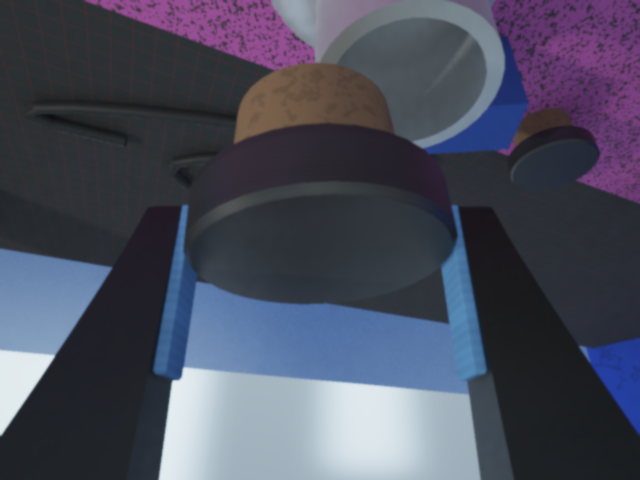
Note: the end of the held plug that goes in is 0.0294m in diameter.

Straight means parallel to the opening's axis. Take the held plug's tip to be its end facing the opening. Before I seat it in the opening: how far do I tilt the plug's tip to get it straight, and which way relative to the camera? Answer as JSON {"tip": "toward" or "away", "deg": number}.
{"tip": "away", "deg": 2}
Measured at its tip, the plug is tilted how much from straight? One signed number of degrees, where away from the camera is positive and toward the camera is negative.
-2°
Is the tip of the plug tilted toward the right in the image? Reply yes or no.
no
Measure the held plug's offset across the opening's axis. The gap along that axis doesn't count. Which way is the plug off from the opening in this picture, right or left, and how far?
Left, 17.9 mm
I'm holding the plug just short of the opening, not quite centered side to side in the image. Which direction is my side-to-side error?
Leftward.
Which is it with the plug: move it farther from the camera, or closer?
Move it farther from the camera, 2.6 mm.
